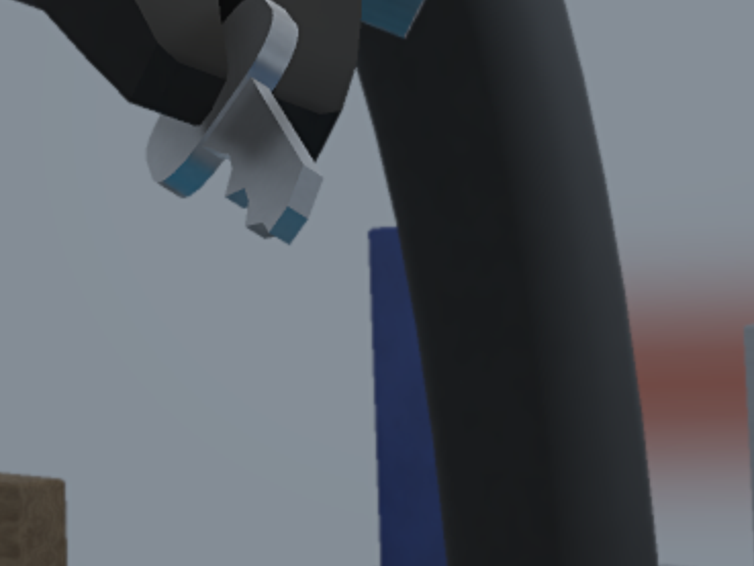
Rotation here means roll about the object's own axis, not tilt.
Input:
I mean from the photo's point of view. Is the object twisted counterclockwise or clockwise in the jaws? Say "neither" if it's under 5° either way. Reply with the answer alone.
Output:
clockwise
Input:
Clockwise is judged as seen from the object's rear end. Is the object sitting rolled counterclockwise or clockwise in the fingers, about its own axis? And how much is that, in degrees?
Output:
counterclockwise, 12°
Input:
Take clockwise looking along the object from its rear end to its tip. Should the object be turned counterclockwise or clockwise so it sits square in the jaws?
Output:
clockwise
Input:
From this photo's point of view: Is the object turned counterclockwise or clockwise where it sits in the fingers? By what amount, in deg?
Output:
clockwise, 12°
